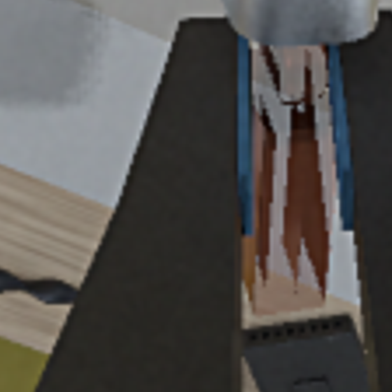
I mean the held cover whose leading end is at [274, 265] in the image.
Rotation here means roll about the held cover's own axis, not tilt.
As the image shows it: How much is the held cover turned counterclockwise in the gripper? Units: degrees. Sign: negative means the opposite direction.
12
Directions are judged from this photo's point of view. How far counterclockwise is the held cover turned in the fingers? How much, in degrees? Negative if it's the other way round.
12
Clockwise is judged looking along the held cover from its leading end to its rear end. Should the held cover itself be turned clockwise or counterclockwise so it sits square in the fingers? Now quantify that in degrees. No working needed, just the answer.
Counterclockwise, 12 degrees
